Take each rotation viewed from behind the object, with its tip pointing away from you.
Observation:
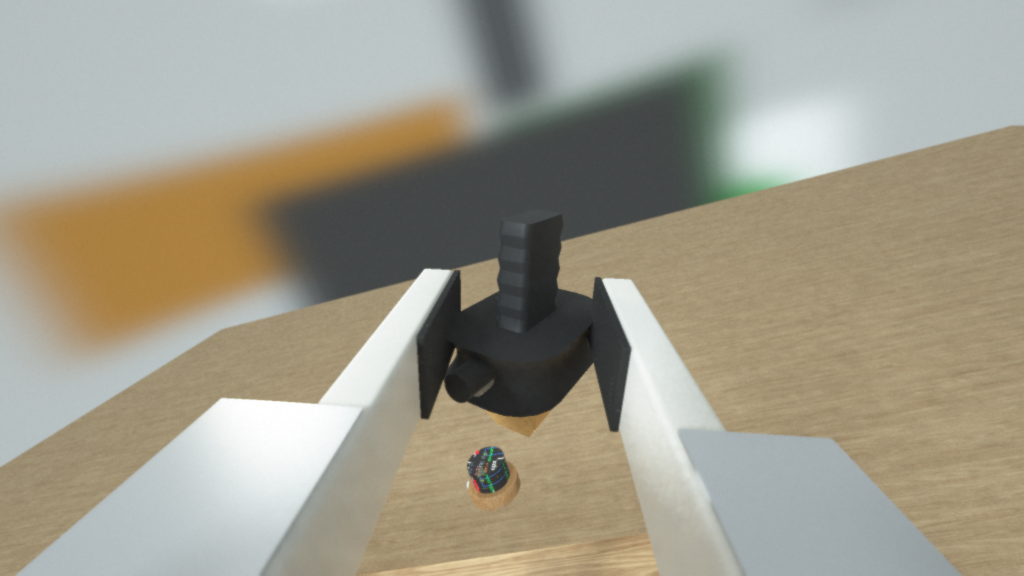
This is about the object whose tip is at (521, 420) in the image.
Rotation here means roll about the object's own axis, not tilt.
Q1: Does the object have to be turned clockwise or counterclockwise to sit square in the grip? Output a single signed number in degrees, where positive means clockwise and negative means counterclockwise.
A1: -28
